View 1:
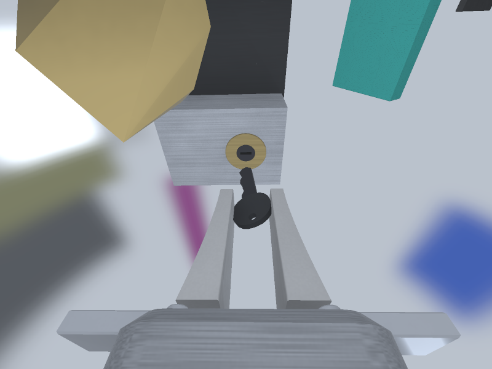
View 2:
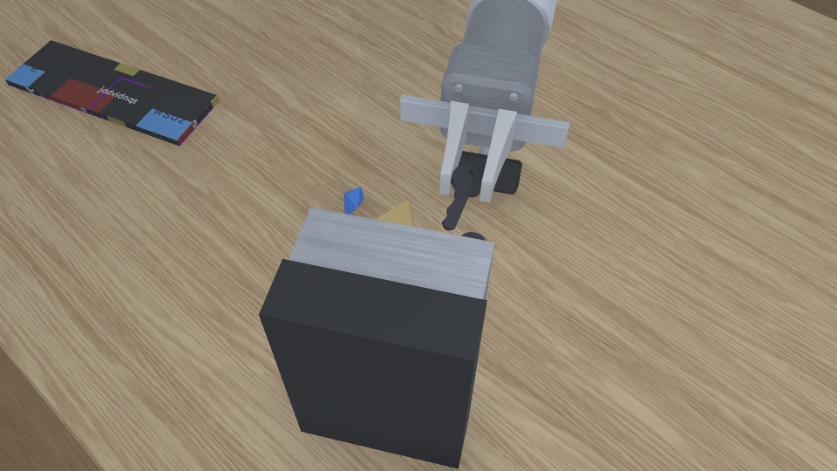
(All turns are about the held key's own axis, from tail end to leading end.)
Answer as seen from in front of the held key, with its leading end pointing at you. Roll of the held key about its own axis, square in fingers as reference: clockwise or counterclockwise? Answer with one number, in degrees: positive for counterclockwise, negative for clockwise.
-23
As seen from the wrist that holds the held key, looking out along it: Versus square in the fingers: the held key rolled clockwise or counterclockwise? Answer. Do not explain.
counterclockwise
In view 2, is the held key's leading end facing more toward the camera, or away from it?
toward
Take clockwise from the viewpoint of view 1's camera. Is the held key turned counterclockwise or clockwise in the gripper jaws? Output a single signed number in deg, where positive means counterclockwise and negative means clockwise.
23
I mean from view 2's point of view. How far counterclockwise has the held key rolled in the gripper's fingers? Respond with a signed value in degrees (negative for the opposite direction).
-23
